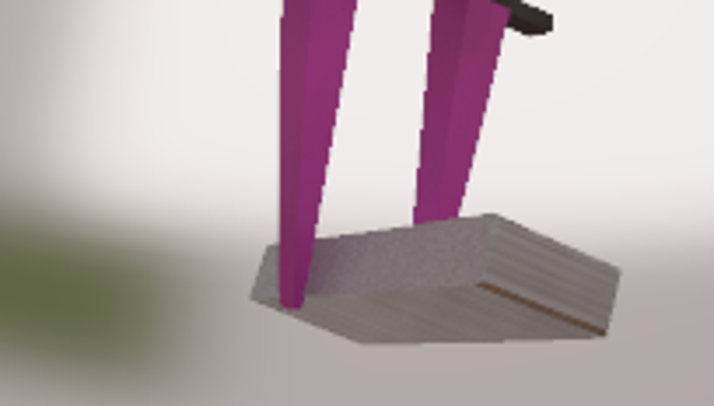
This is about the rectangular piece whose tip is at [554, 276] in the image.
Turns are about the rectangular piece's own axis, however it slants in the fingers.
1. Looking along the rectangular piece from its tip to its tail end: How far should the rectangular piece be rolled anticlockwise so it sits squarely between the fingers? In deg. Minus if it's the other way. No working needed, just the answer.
10
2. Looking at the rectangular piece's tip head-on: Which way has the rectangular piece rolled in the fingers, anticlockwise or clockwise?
Clockwise
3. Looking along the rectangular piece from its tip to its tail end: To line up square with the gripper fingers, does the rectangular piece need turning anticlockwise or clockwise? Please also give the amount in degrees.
10 deg anticlockwise
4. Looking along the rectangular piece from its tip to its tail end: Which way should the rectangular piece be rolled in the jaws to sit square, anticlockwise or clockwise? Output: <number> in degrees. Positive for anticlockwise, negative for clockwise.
10
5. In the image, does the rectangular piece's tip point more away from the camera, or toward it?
Toward
